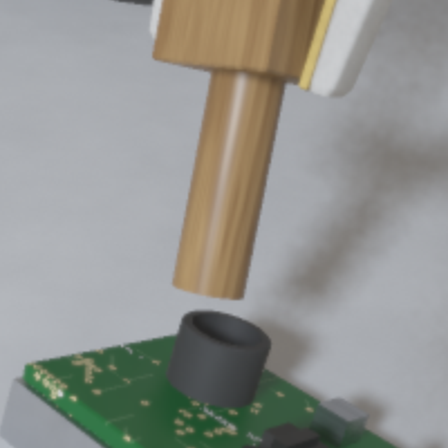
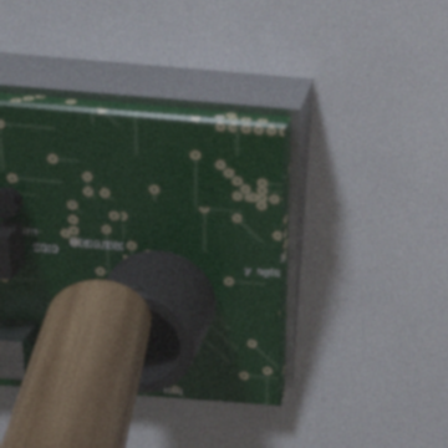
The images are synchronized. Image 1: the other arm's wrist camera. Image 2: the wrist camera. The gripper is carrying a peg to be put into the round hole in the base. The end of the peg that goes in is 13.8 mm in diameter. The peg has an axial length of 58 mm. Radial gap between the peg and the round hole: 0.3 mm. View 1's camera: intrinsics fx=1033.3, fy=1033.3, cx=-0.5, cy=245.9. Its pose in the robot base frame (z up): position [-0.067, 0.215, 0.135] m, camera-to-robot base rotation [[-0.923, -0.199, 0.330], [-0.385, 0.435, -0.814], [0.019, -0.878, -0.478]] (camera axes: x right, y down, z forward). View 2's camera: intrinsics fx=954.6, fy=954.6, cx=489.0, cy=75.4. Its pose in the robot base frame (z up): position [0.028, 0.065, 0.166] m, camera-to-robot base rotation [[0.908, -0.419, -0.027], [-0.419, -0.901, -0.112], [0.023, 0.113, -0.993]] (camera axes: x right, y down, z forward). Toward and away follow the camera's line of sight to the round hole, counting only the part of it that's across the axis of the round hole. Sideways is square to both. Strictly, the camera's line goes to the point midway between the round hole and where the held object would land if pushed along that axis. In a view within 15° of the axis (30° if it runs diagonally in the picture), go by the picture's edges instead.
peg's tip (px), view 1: (207, 290)
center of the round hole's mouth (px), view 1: (226, 329)
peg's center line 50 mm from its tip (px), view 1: (258, 27)
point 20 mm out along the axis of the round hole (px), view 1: (254, 238)
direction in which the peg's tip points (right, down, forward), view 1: [-0.16, 0.98, 0.14]
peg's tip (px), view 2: (99, 319)
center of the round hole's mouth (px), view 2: (134, 344)
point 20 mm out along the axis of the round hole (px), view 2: (82, 432)
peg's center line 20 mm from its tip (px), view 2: (70, 427)
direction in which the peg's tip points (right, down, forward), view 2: [-0.18, -0.44, 0.88]
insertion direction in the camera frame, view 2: [0.00, -0.33, 0.94]
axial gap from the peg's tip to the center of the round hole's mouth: 10.3 mm
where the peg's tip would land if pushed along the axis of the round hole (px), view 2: (125, 280)
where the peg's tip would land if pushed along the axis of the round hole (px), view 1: (193, 338)
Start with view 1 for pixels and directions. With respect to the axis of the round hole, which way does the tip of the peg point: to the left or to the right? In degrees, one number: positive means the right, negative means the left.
5.5
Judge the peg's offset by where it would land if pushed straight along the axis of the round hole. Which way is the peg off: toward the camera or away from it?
Toward the camera, 9.9 mm.
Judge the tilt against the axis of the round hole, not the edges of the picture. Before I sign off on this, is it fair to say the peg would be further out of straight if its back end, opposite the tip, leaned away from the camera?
Yes
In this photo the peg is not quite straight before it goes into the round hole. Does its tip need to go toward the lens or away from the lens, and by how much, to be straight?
Away from the lens, 11.0°
